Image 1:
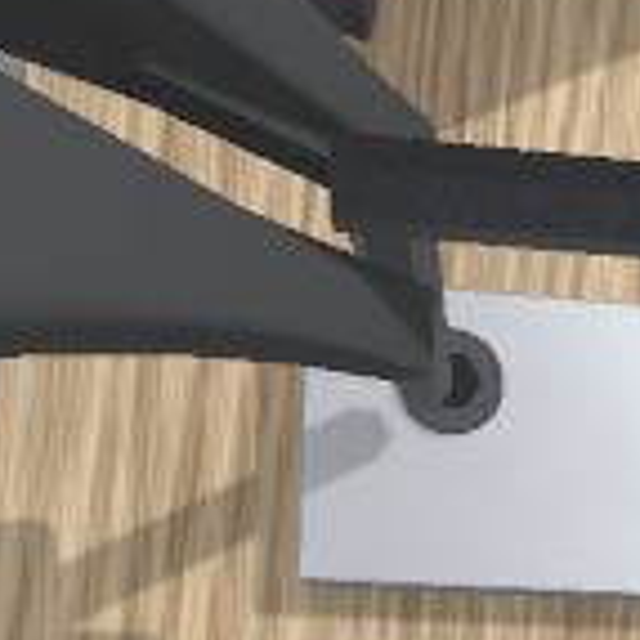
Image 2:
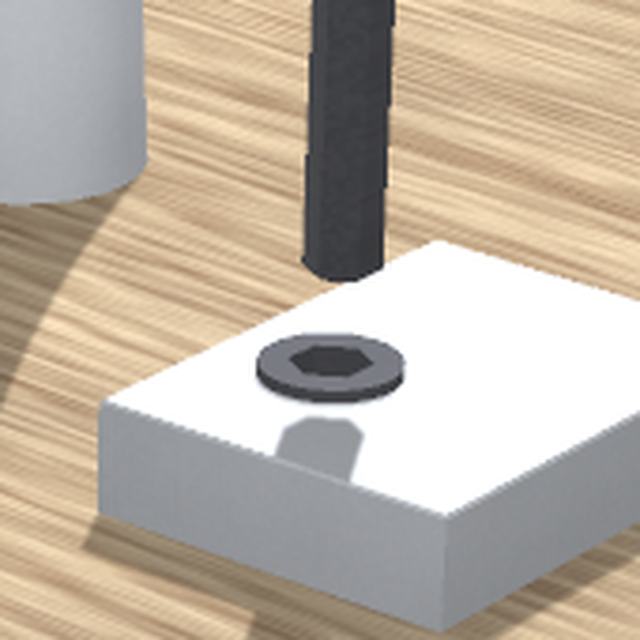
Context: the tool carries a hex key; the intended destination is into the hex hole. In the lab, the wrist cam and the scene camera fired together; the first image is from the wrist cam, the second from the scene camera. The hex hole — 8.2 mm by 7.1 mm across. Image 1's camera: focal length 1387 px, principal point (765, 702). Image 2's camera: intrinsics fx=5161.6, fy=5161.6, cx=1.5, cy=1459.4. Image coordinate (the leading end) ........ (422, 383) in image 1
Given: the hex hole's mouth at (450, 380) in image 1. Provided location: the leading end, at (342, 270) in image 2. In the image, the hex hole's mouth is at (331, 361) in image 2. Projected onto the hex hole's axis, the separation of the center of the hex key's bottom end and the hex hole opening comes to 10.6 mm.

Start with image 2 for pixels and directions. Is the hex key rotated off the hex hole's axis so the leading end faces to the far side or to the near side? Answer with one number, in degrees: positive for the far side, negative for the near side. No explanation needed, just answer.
0
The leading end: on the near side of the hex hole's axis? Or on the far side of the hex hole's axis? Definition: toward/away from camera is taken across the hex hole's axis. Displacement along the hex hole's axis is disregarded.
near side
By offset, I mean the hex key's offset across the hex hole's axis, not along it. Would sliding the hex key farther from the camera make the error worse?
No
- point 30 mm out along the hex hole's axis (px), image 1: (444, 318)
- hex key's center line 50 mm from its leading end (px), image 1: (397, 256)
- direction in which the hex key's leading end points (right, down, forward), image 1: [-0.20, 0.00, 0.98]
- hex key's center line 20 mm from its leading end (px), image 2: (351, 57)
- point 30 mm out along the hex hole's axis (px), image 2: (344, 46)
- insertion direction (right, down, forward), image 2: [0.00, 0.82, 0.57]
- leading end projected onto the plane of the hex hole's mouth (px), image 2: (337, 379)
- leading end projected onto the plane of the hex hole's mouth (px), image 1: (426, 401)
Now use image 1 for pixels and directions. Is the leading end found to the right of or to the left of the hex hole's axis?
left
